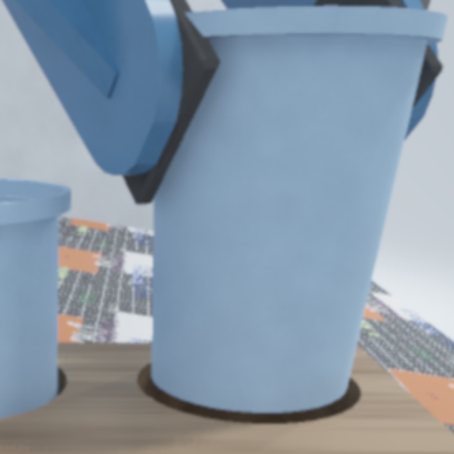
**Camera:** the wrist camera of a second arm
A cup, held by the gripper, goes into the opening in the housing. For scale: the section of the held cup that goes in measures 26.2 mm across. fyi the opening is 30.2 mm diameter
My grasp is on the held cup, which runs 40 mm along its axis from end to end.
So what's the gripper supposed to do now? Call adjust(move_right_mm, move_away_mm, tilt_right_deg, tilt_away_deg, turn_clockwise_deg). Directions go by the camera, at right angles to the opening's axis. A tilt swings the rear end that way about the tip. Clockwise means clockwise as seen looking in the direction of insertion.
adjust(0.0, 0.0, 0, 0, 0)
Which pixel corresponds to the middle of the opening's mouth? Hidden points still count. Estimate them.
[246, 381]
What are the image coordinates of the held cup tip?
[247, 376]
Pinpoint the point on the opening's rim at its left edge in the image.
[138, 373]
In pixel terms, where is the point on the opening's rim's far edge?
[250, 349]
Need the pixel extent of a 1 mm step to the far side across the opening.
2.4
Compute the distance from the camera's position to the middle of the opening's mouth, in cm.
10.4 cm
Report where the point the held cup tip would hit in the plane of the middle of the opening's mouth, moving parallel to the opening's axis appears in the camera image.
[246, 381]
